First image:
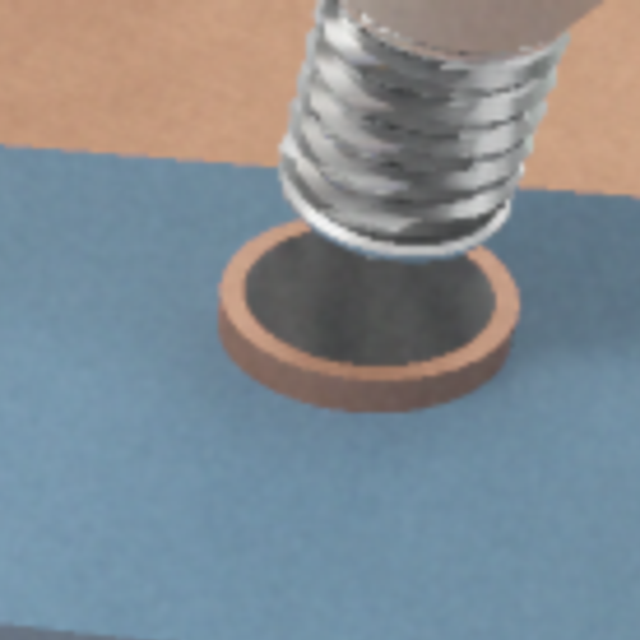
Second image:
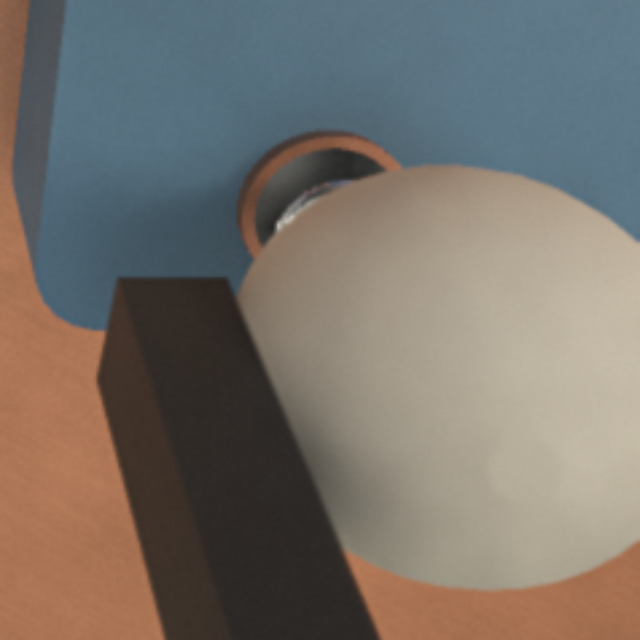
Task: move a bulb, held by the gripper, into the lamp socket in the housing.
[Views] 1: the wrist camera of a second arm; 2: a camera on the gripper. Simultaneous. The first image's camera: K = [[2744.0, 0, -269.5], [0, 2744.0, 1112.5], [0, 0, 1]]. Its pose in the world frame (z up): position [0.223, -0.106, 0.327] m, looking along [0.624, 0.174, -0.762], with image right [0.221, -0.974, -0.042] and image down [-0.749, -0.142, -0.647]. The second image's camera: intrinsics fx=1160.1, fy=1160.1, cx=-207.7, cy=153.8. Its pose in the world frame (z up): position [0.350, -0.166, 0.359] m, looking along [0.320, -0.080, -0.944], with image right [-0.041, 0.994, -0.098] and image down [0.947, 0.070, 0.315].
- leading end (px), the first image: (391, 192)
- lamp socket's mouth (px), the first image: (368, 293)
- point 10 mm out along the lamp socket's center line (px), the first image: (388, 169)
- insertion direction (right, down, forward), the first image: [0.04, 0.65, 0.76]
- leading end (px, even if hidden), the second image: (342, 242)
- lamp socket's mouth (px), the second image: (326, 214)
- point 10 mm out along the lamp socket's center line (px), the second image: (354, 244)
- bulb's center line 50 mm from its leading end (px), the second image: (488, 424)
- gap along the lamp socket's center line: 7.8 mm
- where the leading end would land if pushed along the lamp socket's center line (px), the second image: (322, 219)
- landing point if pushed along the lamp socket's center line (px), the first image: (376, 288)
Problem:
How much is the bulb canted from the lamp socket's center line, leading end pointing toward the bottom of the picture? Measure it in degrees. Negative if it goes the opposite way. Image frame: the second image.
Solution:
5
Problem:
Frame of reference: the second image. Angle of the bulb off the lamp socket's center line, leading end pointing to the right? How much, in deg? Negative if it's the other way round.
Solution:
6
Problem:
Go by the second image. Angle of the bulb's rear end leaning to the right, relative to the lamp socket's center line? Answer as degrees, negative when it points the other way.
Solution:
-6
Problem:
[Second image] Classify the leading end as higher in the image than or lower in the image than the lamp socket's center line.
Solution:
lower
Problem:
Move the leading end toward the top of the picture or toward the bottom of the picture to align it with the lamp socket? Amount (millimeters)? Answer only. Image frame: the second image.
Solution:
up, 0.7 mm
